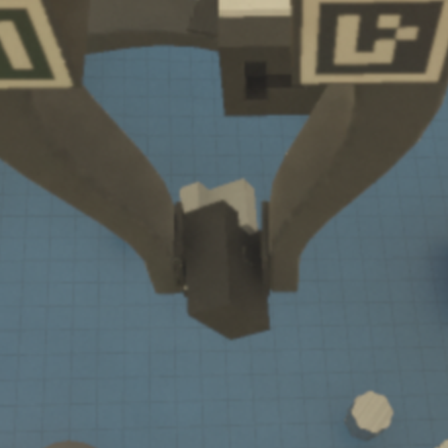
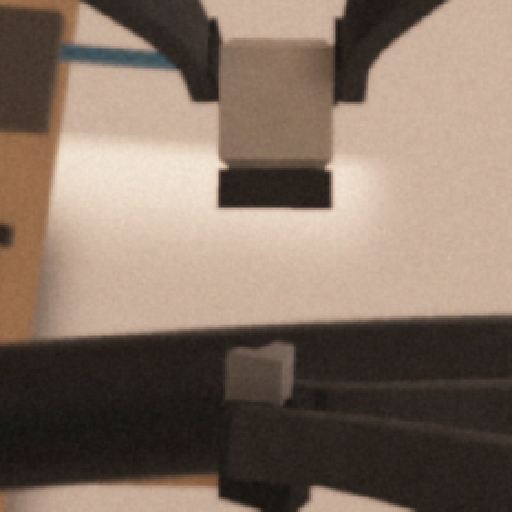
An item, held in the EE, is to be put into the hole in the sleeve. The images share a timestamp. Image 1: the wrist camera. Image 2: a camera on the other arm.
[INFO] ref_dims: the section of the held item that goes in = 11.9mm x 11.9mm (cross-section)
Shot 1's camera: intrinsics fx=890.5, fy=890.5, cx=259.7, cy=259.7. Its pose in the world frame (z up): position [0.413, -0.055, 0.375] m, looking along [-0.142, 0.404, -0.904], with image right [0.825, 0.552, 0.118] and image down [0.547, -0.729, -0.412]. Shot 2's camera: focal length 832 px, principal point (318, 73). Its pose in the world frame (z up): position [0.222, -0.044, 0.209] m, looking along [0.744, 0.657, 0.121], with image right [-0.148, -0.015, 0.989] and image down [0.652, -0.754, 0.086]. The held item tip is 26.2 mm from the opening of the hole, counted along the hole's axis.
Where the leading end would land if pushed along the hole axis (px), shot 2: (272, 209)
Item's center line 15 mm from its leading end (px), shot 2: (266, 430)
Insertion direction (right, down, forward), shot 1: [0.00, -0.88, 0.47]
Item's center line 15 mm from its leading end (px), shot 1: (226, 260)
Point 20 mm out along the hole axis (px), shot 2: (276, 307)
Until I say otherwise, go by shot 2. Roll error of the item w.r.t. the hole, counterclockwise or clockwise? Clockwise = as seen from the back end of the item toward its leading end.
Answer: Counterclockwise
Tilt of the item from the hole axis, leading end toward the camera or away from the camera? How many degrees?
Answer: Toward, 4.0 degrees
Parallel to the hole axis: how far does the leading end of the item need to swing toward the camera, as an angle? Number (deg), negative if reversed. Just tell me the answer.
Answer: -4.0
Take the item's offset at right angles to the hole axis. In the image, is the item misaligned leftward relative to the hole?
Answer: Yes
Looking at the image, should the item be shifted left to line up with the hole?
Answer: No
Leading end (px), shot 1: (222, 191)
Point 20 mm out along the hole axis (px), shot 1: (275, 162)
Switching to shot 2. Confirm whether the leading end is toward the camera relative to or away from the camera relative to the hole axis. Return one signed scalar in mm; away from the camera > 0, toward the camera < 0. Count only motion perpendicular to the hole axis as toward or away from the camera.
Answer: -10.4
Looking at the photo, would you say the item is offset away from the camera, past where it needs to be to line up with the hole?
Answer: No
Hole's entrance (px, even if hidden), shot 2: (277, 207)
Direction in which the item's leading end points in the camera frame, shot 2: [0.04, -1.00, 0.06]
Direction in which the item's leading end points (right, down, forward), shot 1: [-0.07, -0.89, 0.44]
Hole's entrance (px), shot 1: (274, 82)
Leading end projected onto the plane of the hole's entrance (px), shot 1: (224, 85)
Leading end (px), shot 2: (270, 349)
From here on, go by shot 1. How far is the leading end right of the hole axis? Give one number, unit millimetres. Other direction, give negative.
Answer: -10.4
